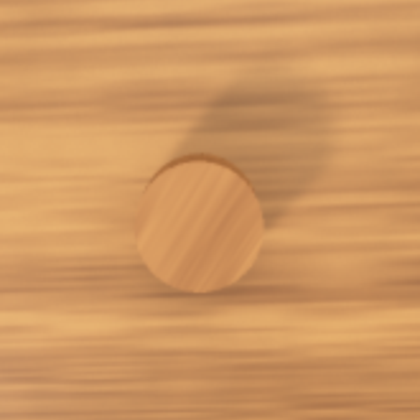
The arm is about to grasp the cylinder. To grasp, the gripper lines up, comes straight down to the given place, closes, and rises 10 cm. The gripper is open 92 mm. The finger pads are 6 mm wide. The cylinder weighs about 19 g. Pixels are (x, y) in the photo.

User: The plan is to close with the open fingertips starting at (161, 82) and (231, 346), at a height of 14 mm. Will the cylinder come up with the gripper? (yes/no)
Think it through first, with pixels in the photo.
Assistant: Way in: clear.
The fingers overlap it by 7 mm from their tips.
Width at the pads: 42 mm
Once gripped, the pads press on it head-on.
Weight: about 19 g
Center of mass: (199, 223), 0 mm horizontally from the middle of where it's gripped
The pads can hold that.
Answer: yes
